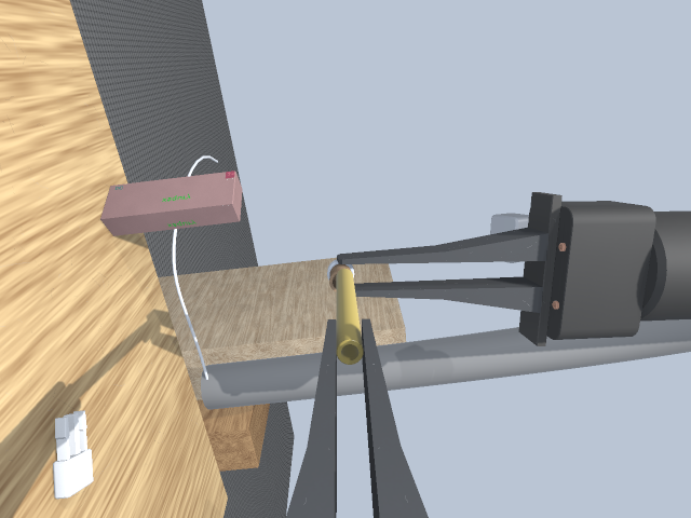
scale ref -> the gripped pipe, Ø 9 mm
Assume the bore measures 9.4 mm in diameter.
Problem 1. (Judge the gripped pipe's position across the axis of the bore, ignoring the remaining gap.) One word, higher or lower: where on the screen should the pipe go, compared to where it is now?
lower
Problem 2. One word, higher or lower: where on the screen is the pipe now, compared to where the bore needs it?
higher
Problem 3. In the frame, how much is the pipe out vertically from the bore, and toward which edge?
3 mm, toward the top edge
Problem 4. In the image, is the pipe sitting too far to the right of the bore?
Yes
